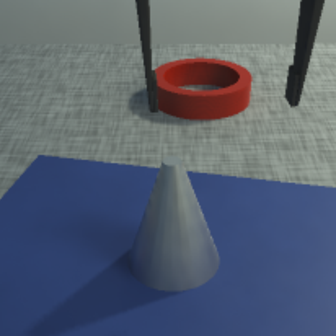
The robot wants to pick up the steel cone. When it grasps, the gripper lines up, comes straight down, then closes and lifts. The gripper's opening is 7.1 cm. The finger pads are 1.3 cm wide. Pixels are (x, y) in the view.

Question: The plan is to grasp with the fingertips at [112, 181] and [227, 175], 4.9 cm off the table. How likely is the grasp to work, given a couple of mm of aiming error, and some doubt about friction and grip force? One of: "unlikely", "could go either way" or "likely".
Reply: unlikely
